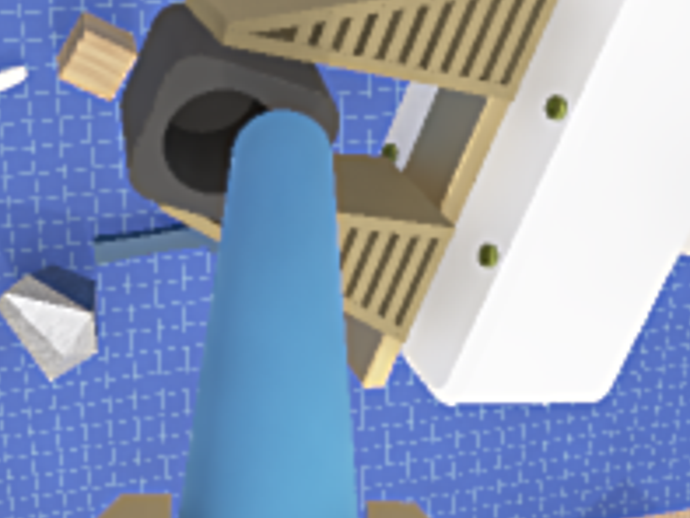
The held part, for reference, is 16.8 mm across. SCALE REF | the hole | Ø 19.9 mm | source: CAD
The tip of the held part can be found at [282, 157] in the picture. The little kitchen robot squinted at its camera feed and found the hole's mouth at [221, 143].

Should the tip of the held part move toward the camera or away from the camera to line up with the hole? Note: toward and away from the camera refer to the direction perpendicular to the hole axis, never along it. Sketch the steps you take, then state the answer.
Tip at [282, 157], hole at [221, 143]
Gap along the axis ≈ 5.5 mm
Pushed straight in, it lands at [277, 143]
Its miss has a component of 18.2 px away from the camera
Scale that way ≈ 5.23 px/mm
Offset = 18.2 / 5.23 = 3.5 mm
So: toward
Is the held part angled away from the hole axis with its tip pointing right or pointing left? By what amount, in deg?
right, 8°
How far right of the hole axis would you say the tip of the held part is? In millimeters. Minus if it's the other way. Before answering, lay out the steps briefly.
Tip at [282, 157], hole at [221, 143]
Gap along the axis ≈ 5.5 mm
Pushed straight in, it lands at [277, 143]
Its miss has a component of 53.1 px right
Scale that way ≈ 5.87 px/mm
Offset = 53.1 / 5.87 = 9.0 mm
So: +9.0
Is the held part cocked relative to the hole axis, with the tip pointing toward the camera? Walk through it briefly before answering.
Tip at [282, 157]
50 mm back along its center line: [277, 287]
If it were straight, that would be at [343, 324]
The difference has a component of 51.6 px toward the camera
At about 6.37 px/mm, that's 51.6 / 6.37 = 8.1 mm
Its rear end leans asin(8.1 / 50) = 9° that way, so its tip points away from the camera
So: no
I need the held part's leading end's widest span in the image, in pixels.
100 px
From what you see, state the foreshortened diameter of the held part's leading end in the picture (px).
93 px
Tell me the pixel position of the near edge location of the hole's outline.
[204, 92]
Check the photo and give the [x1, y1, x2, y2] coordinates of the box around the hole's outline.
[162, 89, 278, 194]
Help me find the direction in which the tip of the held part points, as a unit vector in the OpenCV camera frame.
[-0.01, -0.26, 0.97]
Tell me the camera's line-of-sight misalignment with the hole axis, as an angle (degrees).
27°
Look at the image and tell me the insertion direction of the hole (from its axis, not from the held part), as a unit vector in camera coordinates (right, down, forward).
[-0.18, -0.37, 0.91]
